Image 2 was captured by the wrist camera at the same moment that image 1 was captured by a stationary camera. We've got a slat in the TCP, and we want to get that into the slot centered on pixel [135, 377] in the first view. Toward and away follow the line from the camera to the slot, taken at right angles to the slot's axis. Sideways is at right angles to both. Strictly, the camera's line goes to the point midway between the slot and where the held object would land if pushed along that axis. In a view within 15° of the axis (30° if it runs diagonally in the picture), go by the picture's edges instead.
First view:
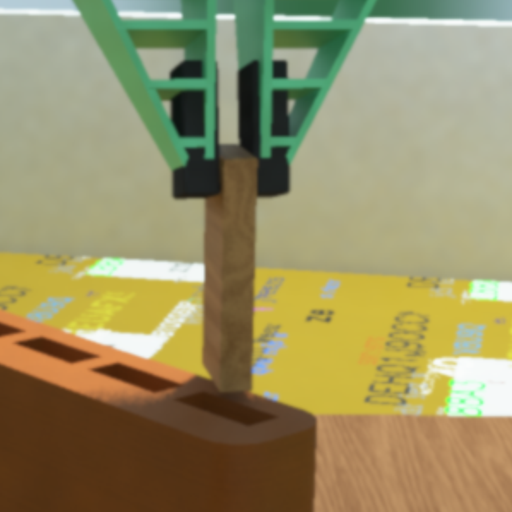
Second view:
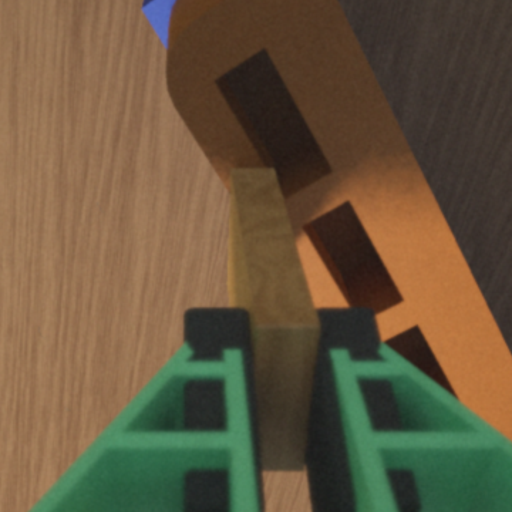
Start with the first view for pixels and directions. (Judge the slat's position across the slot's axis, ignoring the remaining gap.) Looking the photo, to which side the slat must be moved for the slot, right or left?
Left

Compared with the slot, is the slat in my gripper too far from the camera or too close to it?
It's too close to the camera.
